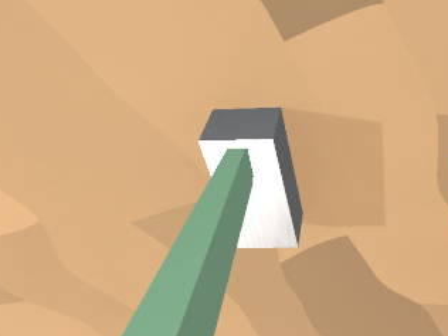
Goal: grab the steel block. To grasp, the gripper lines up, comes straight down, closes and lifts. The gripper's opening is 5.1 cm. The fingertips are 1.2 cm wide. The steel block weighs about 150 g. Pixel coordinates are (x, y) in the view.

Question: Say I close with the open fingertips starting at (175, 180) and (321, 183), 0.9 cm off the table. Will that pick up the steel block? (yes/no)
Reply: yes
